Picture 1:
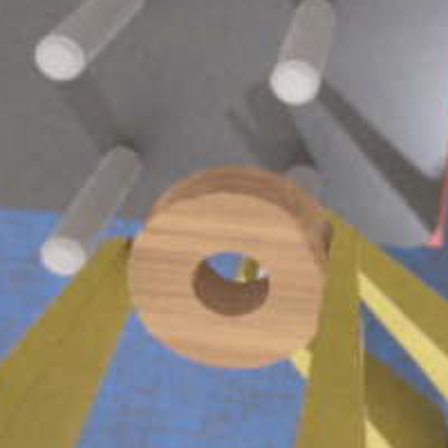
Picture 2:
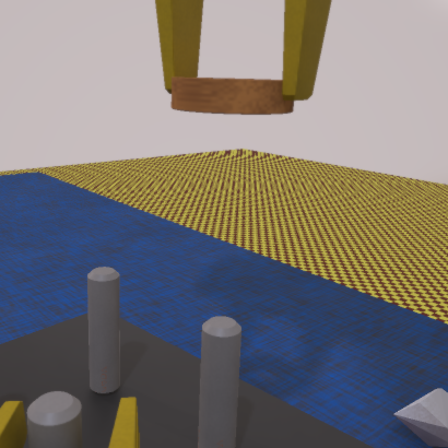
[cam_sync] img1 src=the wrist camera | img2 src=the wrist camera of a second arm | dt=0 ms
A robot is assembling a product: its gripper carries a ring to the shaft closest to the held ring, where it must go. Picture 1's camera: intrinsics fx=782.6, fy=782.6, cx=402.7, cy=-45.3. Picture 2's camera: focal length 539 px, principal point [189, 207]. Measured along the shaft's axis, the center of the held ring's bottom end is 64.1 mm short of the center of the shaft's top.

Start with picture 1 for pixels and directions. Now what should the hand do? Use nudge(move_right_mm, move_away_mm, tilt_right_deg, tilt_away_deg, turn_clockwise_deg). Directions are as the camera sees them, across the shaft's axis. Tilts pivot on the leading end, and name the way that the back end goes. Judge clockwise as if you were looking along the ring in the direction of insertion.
nudge(0.2, 0.2, 0, 0, 0)
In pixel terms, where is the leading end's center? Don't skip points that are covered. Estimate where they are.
[241, 250]
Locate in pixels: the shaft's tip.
[294, 85]
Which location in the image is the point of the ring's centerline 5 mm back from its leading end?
[235, 270]
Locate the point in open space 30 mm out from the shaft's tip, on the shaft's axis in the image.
[274, 148]
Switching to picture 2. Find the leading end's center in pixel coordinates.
[231, 109]
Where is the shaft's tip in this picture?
[222, 322]
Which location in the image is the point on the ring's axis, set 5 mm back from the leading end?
[232, 91]
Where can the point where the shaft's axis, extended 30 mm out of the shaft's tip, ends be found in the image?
[226, 228]
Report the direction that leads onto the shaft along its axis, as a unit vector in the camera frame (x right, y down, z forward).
[-0.03, 0.97, 0.25]
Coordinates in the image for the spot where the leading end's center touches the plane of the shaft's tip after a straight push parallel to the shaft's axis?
[222, 321]
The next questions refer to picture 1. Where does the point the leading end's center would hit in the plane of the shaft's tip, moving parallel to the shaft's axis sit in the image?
[293, 84]
